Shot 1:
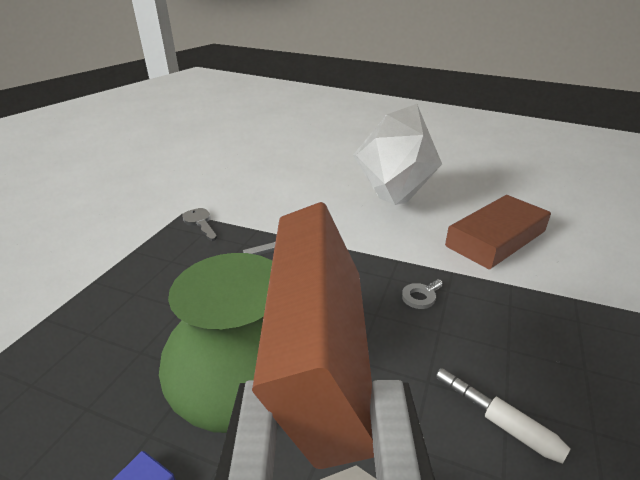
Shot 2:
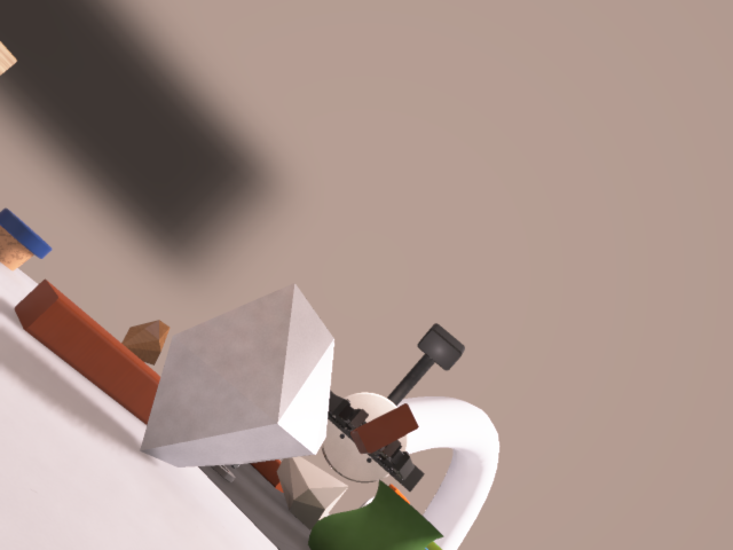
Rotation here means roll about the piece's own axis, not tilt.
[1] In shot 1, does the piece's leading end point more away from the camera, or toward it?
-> Away
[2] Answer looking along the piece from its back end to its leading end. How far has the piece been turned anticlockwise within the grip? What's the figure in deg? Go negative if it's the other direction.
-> 23
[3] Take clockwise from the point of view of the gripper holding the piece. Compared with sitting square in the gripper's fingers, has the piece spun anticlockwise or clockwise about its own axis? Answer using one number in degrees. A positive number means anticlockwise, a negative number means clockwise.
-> 23
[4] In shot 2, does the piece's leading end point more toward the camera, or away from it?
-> Toward
